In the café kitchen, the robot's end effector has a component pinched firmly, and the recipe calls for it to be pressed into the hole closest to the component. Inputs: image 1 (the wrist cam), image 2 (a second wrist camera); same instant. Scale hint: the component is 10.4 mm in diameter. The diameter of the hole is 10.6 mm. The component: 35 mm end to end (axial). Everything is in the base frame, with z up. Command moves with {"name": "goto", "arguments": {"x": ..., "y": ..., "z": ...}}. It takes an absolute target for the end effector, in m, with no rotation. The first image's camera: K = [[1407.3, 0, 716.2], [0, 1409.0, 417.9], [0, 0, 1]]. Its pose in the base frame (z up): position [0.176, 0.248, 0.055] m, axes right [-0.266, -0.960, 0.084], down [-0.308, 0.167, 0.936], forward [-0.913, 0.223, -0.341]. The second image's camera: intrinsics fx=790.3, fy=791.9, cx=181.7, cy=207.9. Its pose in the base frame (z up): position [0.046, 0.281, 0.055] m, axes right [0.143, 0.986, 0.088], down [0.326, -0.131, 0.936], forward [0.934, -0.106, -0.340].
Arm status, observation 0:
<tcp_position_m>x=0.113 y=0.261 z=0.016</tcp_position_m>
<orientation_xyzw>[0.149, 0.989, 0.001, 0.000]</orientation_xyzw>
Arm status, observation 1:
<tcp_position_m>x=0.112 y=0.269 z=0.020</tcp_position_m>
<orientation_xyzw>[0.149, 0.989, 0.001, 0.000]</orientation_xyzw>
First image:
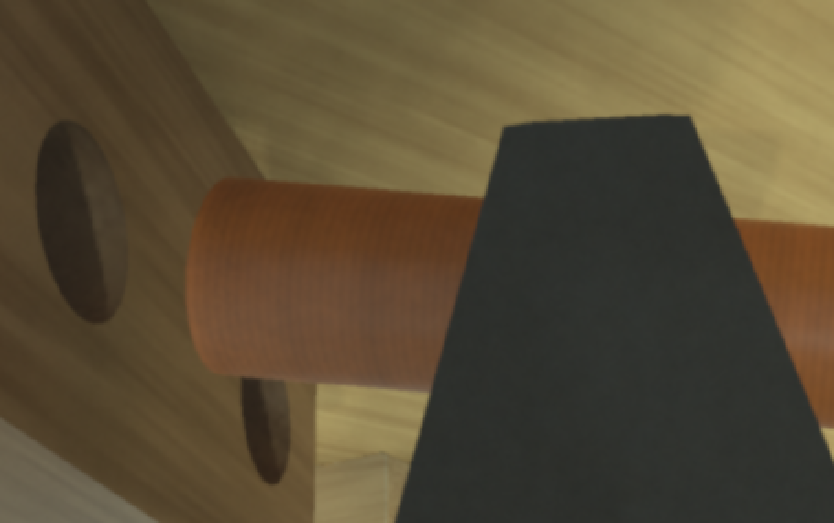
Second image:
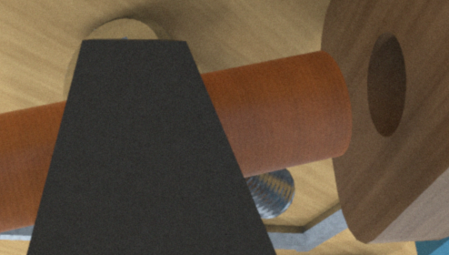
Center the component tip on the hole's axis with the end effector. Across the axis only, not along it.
{"name": "goto", "arguments": {"x": 0.114, "y": 0.269, "z": 0.017}}
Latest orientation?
[0.149, 0.989, 0.001, 0.000]
